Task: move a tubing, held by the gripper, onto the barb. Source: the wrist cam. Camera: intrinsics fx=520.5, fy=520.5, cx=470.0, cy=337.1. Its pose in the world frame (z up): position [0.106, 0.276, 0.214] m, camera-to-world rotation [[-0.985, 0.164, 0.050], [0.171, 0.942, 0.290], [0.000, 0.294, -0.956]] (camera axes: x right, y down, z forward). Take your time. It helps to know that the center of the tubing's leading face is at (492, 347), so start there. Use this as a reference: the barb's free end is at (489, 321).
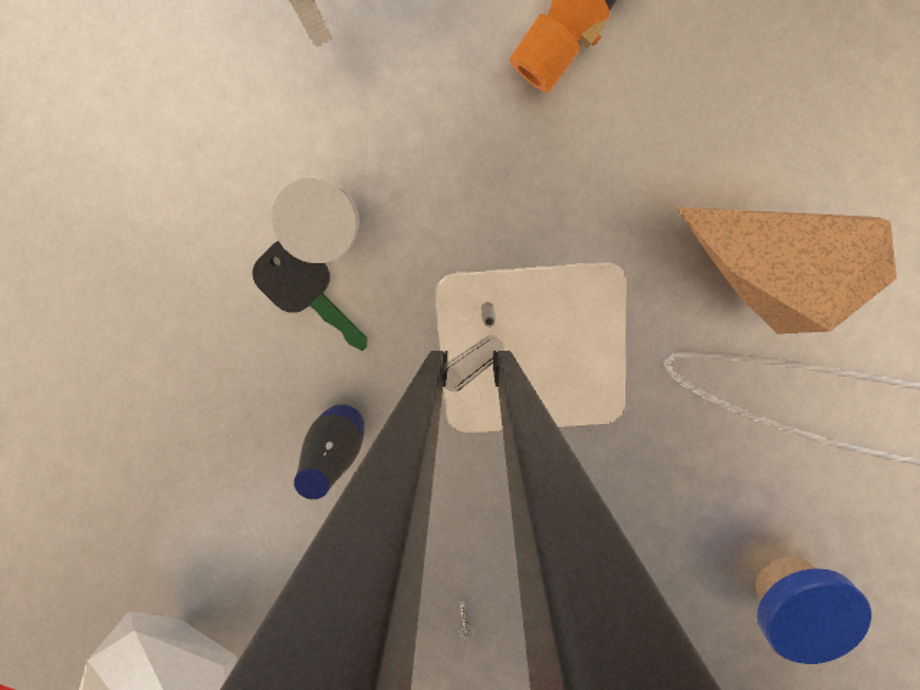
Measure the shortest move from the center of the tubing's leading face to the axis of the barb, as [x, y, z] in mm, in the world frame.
[0.0, -0.1, 0.0]

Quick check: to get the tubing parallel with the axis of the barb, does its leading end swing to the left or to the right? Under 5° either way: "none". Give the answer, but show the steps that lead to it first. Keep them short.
Leading end at (492, 347)
20 mm back along its center line: (466, 367)
If it were straight, that would be at (495, 369)
The difference has a component of 29.1 px to the left
At about 3.48 px/mm, that's 29.1 / 3.48 = 8.4 mm
Its tail end leans asin(8.4 / 20) = 25° that way, so its leading end points to the right
Answer: left

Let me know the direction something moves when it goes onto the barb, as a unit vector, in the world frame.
[0.00, 0.00, -1.00]

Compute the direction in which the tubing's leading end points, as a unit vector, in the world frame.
[-0.42, 0.07, -0.91]

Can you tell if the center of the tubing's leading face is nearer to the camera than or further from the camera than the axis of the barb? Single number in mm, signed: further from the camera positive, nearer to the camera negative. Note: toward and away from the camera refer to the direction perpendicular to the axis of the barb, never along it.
0.1

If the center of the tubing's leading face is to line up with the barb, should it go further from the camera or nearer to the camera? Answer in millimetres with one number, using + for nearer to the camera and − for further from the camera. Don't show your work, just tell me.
0.1
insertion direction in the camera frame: [0.00, -0.29, 0.96]
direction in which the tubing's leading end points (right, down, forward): [0.42, -0.27, 0.87]
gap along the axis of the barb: 30.9 mm
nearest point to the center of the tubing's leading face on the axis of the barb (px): (492, 347)
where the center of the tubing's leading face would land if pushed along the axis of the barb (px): (489, 321)
